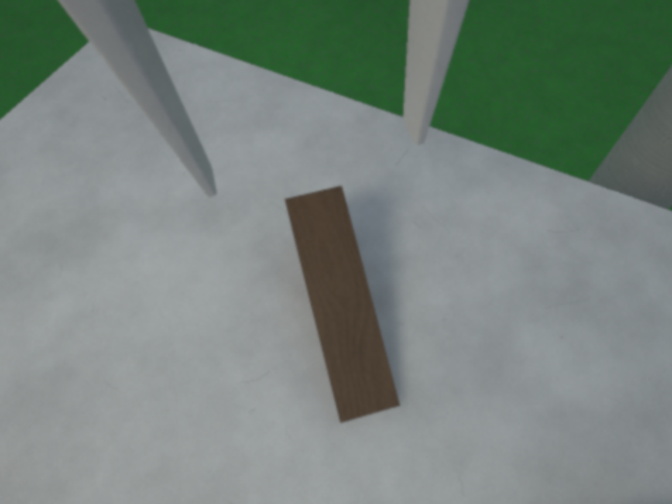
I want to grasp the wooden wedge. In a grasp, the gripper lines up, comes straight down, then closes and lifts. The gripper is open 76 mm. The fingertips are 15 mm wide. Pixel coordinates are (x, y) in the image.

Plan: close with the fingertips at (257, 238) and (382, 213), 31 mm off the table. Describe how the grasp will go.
It's held firmly, and lifts cleanly.
